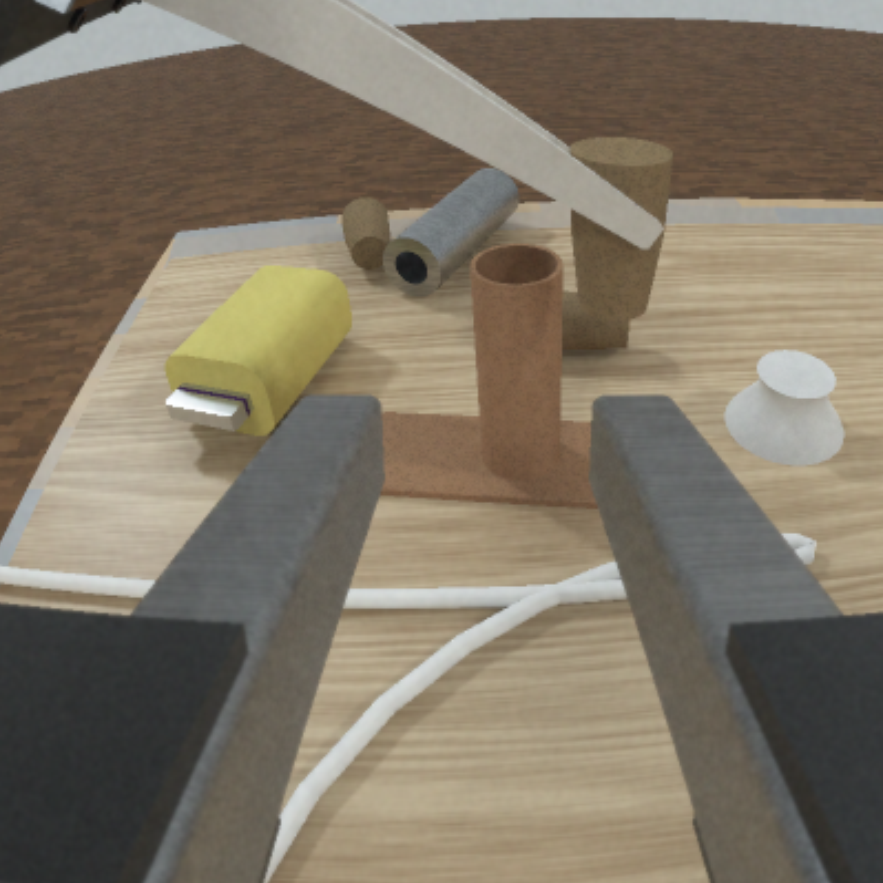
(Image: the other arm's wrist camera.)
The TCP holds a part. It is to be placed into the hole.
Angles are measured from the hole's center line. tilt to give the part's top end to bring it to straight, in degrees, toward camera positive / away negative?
+4°
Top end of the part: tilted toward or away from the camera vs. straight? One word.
away
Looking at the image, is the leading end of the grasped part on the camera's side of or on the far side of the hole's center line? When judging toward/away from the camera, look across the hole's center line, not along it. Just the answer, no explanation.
Camera's side
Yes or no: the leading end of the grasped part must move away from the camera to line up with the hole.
Yes
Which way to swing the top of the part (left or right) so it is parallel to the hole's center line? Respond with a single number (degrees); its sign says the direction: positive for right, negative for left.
-1
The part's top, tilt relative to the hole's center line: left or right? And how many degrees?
1° right
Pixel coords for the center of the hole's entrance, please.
[516, 264]
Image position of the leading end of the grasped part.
[612, 304]
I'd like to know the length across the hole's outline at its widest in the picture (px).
82
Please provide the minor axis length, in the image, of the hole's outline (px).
38
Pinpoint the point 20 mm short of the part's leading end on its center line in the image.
[617, 228]
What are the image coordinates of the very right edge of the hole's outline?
[557, 264]
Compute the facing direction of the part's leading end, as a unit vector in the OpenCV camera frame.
[0.02, 0.81, 0.58]
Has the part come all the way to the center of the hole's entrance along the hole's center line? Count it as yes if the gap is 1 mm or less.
Yes
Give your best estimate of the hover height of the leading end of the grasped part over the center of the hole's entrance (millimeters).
0.7
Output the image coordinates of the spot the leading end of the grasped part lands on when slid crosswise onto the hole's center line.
[516, 261]
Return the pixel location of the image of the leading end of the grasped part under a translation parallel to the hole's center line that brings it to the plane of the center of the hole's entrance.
[612, 306]
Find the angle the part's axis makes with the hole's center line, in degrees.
4
